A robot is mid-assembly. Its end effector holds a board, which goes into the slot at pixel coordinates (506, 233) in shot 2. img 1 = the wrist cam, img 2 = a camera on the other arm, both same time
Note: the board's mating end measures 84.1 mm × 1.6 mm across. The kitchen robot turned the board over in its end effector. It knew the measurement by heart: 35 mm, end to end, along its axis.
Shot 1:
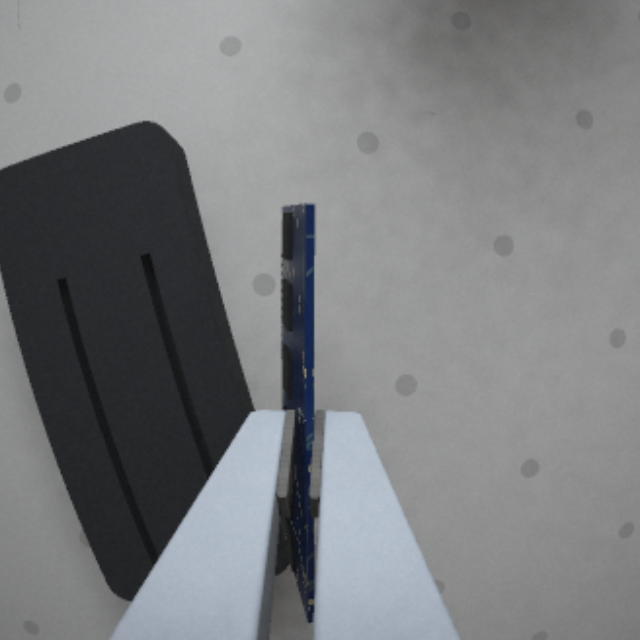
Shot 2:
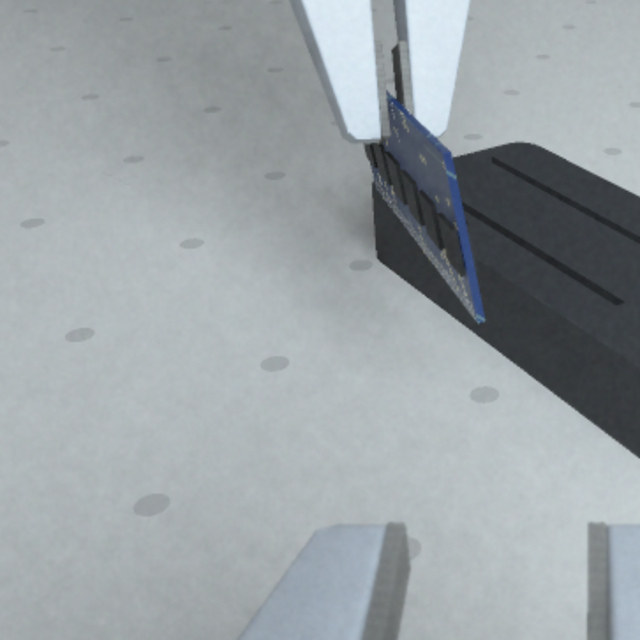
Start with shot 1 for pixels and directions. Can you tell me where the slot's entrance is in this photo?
[192, 419]

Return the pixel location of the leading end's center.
[285, 387]

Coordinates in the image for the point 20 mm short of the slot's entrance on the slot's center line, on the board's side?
[177, 443]

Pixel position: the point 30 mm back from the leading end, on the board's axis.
[305, 432]

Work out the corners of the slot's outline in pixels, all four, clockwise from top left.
[141, 259], [150, 256], [248, 560], [238, 562]

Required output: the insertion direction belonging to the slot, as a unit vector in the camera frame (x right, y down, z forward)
[-0.10, 0.00, 1.00]

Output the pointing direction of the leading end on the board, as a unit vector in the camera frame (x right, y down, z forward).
[-0.24, -0.08, 0.97]

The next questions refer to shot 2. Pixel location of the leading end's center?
[422, 245]

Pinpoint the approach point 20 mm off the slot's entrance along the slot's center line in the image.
[506, 156]

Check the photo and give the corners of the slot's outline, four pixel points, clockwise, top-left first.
[413, 178], [421, 176], [622, 300], [613, 303]

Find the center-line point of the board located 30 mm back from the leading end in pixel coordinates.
[394, 119]

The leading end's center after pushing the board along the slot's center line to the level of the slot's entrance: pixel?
[423, 267]

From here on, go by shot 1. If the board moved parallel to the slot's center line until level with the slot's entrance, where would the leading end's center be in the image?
[285, 382]

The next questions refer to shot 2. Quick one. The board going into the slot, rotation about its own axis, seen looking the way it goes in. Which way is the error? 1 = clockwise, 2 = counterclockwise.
1

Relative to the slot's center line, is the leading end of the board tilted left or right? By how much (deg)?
Right, 9 degrees

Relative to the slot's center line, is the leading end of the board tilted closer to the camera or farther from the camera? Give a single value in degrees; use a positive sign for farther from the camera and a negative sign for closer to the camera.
-2

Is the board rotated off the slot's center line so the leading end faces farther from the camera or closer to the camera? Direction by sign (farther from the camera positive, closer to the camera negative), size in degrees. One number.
-2

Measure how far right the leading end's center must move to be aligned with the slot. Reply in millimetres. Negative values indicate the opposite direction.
19.4

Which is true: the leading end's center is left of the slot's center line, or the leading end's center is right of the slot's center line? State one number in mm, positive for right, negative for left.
-19.4

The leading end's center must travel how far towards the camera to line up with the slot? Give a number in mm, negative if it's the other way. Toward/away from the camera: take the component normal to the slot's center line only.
-16.3
